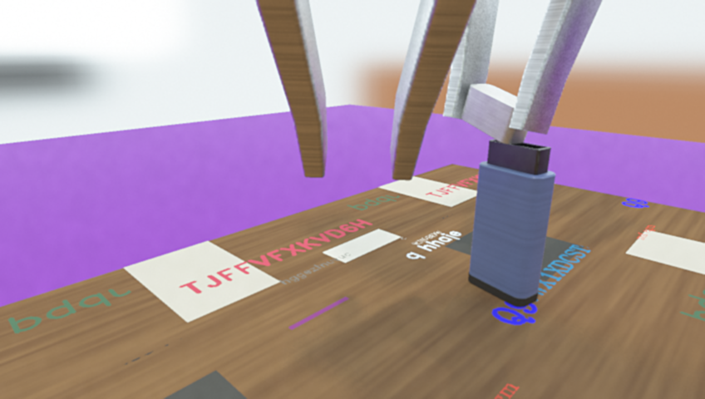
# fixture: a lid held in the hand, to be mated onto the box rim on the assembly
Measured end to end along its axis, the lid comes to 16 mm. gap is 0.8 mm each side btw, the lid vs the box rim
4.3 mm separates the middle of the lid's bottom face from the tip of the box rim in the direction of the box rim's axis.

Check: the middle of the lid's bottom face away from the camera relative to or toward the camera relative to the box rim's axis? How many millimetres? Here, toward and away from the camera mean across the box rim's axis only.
Can't tell exactly from this view: somewhere between 1 mm away and 11 mm away. I'd look again from closer, or from another side.
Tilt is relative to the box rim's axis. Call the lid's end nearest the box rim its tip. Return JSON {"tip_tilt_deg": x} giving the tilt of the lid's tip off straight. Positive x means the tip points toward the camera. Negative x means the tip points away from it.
{"tip_tilt_deg": -10}
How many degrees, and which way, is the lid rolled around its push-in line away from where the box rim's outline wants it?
4° clockwise.
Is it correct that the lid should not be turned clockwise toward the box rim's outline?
Yes
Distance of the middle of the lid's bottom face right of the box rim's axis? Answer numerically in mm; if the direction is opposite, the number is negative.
-12
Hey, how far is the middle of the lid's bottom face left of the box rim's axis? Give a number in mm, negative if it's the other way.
12
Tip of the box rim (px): (518, 143)
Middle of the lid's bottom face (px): (491, 129)
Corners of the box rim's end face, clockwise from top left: (487, 140), (501, 138), (552, 147), (539, 150)
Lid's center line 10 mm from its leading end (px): (498, 108)
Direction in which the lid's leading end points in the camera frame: [-0.15, 0.84, 0.52]
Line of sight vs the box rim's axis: 80°
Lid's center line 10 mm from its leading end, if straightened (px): (493, 107)
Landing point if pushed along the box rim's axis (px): (490, 138)
